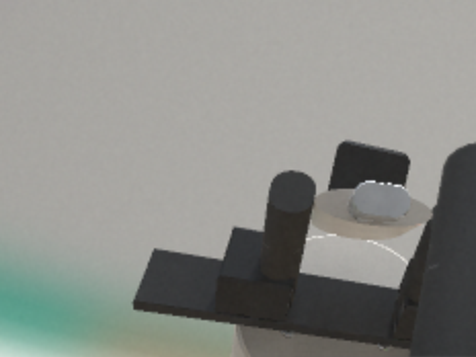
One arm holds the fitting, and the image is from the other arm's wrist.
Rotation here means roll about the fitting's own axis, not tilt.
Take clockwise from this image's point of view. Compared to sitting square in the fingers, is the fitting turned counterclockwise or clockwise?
Counterclockwise
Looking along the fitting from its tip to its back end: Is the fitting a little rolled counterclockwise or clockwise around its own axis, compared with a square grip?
Counterclockwise
